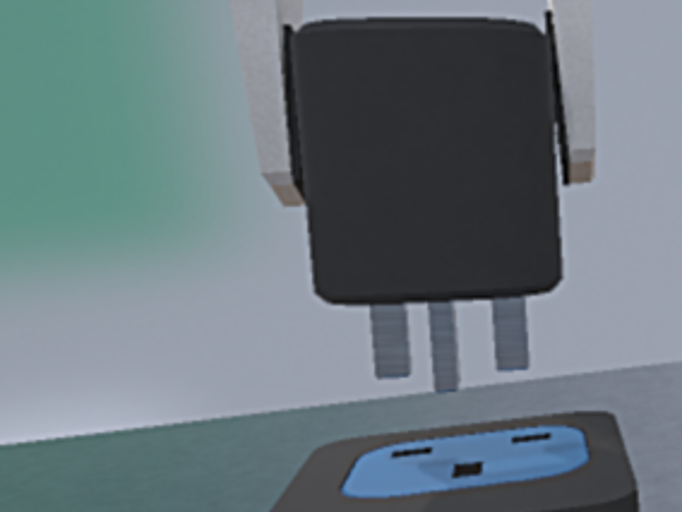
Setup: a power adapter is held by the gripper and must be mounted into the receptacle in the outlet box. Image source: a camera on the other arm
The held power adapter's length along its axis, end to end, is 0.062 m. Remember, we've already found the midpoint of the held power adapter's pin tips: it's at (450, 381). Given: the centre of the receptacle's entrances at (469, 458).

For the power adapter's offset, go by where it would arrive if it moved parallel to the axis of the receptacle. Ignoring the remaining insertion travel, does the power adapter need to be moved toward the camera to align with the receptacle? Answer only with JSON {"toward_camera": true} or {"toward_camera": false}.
{"toward_camera": true}
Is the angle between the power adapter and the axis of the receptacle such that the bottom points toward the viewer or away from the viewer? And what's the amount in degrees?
Toward, 1°
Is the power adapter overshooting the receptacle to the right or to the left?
left
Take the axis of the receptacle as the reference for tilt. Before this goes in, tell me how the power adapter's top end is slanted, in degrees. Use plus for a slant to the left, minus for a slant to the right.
-3°
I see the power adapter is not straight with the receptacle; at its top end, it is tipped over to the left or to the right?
It is tipped to the right.
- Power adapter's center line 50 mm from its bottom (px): (430, 102)
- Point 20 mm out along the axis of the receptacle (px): (456, 349)
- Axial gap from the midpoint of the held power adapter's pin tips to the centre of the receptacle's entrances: 13.3 mm
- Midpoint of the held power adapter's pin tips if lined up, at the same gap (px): (460, 386)
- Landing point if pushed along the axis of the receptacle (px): (459, 451)
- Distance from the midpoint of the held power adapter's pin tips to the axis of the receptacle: 6.1 mm
